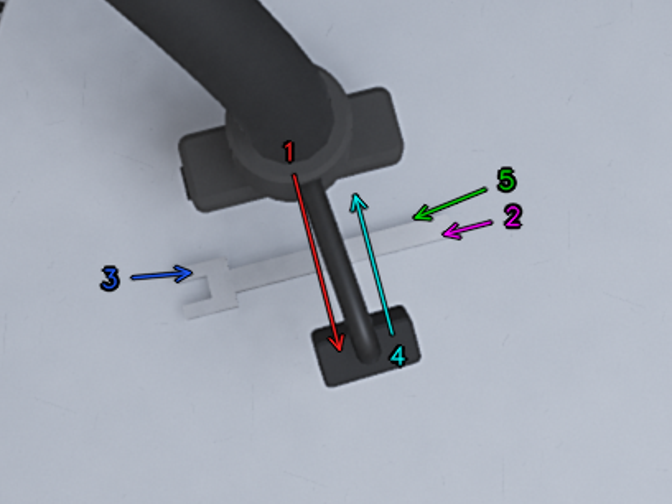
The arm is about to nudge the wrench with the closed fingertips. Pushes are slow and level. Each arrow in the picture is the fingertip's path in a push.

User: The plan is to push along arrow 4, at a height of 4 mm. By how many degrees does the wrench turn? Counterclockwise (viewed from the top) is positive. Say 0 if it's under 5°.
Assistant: 31
